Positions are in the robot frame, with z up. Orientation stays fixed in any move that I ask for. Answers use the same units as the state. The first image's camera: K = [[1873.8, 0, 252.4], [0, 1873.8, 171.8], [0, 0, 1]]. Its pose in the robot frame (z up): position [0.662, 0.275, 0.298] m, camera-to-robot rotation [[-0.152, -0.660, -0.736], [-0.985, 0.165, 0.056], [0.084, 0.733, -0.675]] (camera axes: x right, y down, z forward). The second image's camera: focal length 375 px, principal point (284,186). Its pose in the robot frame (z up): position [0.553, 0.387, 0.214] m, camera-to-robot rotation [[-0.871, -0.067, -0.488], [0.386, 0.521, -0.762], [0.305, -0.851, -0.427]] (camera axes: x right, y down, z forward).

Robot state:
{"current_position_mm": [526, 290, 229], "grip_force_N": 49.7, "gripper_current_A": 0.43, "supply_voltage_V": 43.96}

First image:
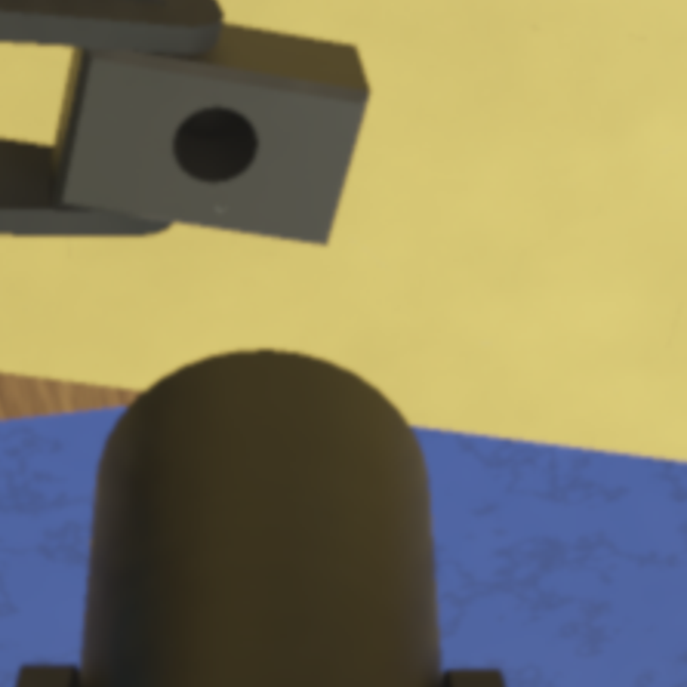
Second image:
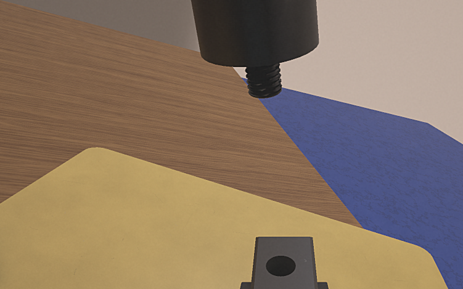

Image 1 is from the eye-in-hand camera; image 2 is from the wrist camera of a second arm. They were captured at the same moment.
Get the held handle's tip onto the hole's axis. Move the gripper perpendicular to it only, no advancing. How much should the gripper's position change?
[-4, 1, 1]
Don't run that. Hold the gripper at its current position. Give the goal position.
[526, 290, 229]
